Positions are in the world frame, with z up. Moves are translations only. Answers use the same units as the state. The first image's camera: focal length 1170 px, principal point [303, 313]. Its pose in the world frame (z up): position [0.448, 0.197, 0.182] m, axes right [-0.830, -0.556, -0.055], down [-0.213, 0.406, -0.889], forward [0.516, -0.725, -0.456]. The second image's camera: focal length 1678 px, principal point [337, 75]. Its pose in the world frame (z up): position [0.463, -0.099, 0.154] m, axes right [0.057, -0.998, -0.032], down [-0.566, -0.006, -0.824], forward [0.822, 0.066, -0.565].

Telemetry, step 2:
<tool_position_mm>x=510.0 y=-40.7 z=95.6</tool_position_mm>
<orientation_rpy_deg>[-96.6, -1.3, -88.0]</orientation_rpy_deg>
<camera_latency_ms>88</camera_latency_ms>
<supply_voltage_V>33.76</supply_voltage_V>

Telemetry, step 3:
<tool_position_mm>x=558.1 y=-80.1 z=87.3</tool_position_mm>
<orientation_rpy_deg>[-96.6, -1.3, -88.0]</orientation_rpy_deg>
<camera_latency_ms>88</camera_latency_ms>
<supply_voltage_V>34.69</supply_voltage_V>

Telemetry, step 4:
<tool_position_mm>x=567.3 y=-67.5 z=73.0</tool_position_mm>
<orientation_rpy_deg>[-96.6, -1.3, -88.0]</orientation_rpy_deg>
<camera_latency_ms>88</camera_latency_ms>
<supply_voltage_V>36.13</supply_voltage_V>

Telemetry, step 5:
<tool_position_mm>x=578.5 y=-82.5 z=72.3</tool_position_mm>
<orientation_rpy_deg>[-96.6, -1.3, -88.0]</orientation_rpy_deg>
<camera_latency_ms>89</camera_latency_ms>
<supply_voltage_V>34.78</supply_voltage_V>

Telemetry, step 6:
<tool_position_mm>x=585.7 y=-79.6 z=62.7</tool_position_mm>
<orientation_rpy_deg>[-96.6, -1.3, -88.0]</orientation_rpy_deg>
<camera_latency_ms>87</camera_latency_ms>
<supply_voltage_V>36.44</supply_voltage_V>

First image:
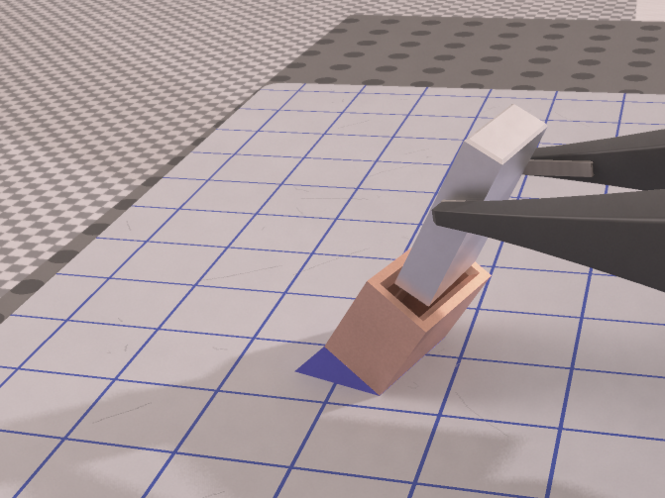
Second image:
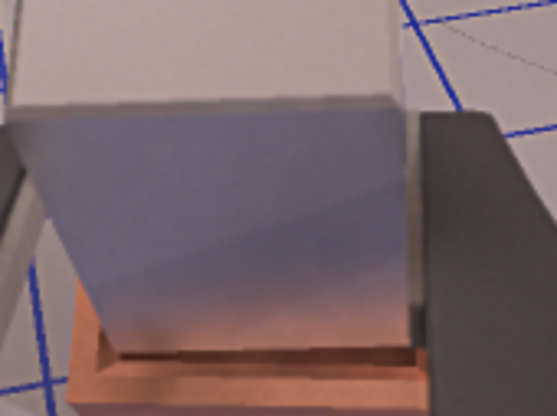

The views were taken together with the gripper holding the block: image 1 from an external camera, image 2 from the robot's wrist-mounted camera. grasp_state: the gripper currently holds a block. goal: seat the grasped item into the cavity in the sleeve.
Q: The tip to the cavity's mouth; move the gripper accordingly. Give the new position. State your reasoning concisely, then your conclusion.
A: Now at x=585.7 y=-79.6 z=62.7
Move by x=1.1 y=0.0 z=-1.4
x: 585.7 + 1.1 = 586.8
y: -79.6 + 0.0 = -79.6
z: 62.7 - 1.4 = 61.3
=> x=586.8 y=-79.6 z=61.3

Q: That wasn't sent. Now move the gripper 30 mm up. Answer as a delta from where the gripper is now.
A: x=0.0 y=0.0 z=30.0

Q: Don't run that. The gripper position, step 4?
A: x=567.3 y=-67.5 z=73.0
